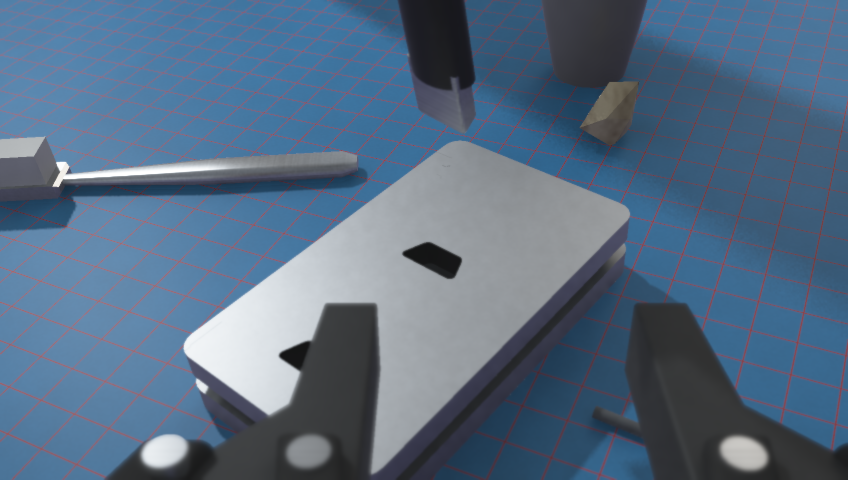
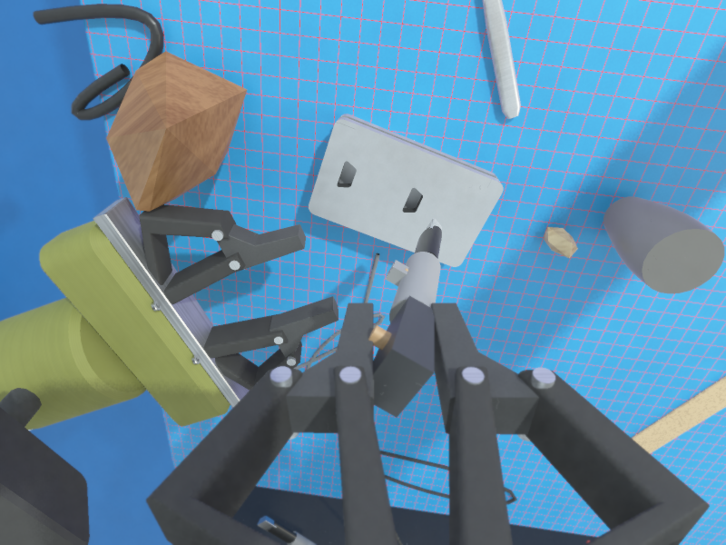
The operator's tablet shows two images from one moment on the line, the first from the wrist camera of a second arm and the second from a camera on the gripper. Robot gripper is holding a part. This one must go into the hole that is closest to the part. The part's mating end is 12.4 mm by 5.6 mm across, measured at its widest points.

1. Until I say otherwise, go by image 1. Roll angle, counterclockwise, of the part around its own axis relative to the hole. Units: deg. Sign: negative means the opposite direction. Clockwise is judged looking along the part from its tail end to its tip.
-6
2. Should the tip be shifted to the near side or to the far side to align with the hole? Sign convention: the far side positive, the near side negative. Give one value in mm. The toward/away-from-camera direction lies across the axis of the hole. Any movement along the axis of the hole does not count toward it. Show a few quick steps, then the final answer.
Image 1: tip at [450, 114], hole at [435, 258]
Image 2: tip at [431, 231], hole at [413, 201]
Let g be the gap along the axis, d the offset away from image 1's camera, and s the offset to the right in image 1
s ≈ 4.8 mm
In image 1 it looks 26.5 mm out along the axis: 0.75 g + 0.67 d - 0.01 s = 26.5
In image 2 it looks 7.1 mm across the axis (right is positive): 0.97 d + 0.26 s = 7.1
Solving: g = 30.0 mm, d = 6.0 mm
Final answer: -6.0
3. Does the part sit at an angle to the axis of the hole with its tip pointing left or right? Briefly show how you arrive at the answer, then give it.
Tip at [450, 114]
20 mm back along its center line: [434, 23]
If it were straight, that would be at [445, 15]
The difference has a component of 11.2 px left
At about 5.85 px/mm, that's 11.2 / 5.85 = 1.9 mm
Its tail end leans asin(1.9 / 20) = 5° that way, so its tip points right
Final answer: right
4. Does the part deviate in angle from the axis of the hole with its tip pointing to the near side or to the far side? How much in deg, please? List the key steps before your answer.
If it were straight, the part would be seen about 58° from end-on
It's seen about 51° from end-on
Its tail end leans 58 - 51 = 7° to the near side, so its tip points to the far side
Final answer: far side, 7 deg
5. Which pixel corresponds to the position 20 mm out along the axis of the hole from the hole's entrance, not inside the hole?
[429, 179]
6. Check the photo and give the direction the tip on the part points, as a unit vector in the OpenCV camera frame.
[0.16, 0.67, 0.73]
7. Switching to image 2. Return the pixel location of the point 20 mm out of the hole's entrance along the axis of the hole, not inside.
[414, 217]
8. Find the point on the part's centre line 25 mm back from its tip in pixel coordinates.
[425, 255]
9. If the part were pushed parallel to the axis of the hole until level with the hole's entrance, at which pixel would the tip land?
[428, 206]
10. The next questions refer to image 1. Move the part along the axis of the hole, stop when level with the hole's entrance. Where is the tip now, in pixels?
[457, 237]
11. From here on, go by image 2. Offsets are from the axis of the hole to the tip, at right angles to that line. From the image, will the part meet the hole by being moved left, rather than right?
Yes
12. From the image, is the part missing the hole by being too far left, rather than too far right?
No
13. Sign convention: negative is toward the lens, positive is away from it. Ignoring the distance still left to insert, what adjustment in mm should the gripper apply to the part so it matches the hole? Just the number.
-3.4
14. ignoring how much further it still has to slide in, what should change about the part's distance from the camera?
make it closer
